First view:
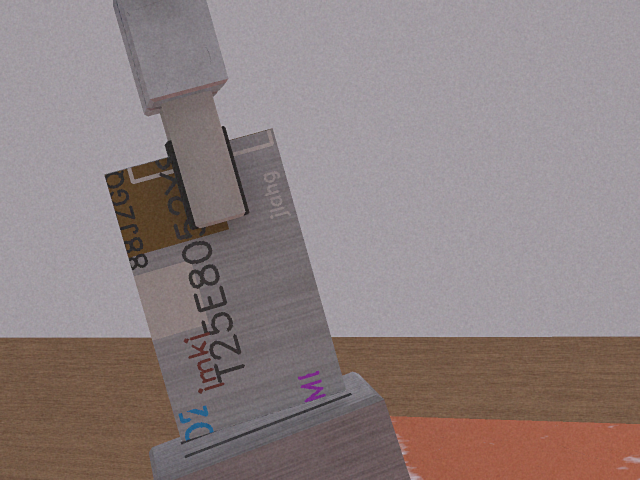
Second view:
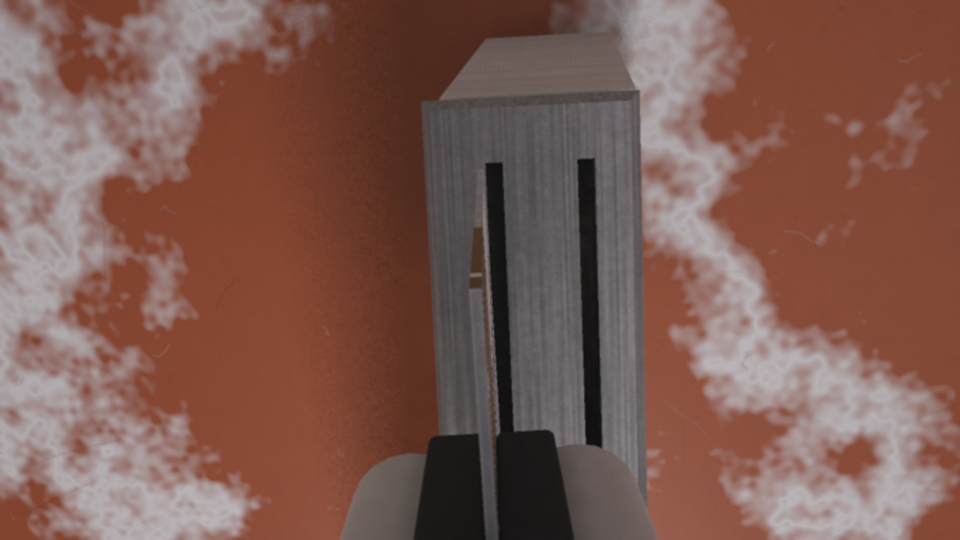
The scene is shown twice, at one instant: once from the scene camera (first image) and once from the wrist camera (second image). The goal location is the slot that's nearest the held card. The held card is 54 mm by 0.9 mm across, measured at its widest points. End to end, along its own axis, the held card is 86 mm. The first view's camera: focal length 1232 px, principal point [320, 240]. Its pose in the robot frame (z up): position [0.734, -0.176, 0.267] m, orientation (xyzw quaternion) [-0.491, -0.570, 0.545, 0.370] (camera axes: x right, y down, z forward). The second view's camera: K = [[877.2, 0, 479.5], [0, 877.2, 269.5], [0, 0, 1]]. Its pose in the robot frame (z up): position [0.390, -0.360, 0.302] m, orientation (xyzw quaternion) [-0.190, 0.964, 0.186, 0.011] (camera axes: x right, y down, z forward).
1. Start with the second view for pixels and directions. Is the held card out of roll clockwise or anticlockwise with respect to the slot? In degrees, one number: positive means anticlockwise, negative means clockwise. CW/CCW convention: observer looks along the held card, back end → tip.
1
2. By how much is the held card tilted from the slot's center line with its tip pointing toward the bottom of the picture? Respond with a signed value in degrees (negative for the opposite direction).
-3
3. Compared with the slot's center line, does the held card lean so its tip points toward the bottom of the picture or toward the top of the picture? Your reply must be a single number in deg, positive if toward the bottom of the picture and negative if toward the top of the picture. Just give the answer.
-3
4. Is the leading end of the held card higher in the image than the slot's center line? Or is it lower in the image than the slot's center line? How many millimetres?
higher, 0.3 mm
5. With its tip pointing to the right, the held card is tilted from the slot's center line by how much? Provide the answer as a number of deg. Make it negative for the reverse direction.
-6
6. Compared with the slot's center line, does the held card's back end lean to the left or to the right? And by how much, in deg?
right, 6°
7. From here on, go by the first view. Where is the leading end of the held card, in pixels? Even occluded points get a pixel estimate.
[264, 415]
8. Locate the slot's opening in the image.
[268, 425]
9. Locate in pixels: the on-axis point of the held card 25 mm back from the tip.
[243, 339]
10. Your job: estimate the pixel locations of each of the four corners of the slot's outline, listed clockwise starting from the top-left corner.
[184, 455], [350, 392], [352, 394], [185, 458]
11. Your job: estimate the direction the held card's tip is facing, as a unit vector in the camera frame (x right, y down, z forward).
[0.27, 0.96, 0.06]
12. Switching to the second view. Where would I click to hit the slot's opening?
[500, 322]
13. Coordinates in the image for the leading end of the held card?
[490, 324]
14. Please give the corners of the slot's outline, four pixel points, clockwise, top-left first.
[485, 162], [502, 162], [515, 473], [499, 473]
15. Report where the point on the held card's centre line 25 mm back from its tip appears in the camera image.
[491, 371]
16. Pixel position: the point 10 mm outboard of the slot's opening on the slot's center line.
[496, 334]
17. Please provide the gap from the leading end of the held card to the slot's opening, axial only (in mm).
3.7 mm
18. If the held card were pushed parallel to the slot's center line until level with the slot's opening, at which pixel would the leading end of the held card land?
[492, 320]
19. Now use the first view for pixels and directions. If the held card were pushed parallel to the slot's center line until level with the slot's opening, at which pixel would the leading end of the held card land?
[268, 426]
